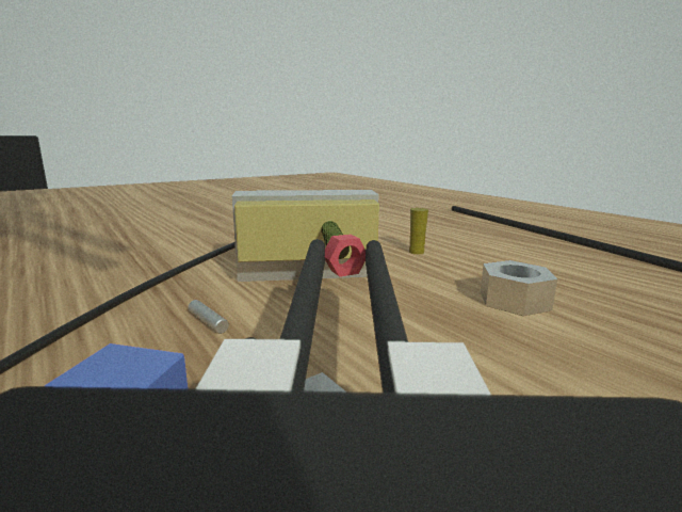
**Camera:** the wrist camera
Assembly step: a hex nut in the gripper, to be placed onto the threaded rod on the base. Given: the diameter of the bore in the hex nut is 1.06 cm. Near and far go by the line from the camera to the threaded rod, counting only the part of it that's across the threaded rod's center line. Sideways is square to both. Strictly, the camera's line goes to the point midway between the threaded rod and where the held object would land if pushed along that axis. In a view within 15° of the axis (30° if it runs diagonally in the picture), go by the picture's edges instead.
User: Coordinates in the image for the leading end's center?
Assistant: [340, 252]

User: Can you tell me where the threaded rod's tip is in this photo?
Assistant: [339, 249]

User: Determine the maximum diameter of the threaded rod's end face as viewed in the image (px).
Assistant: 21 px

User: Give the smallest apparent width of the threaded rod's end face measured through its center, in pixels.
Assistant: 20 px

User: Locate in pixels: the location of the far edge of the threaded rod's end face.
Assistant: [343, 258]

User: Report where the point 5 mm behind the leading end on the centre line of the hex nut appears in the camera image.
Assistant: [345, 255]

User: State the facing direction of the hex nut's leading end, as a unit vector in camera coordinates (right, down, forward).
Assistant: [-0.44, -0.24, 0.86]

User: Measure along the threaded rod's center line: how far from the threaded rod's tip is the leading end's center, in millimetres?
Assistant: 5 mm

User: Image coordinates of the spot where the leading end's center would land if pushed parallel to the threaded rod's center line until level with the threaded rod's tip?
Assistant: [339, 249]

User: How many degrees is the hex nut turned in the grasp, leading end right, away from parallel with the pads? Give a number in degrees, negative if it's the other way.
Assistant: -27
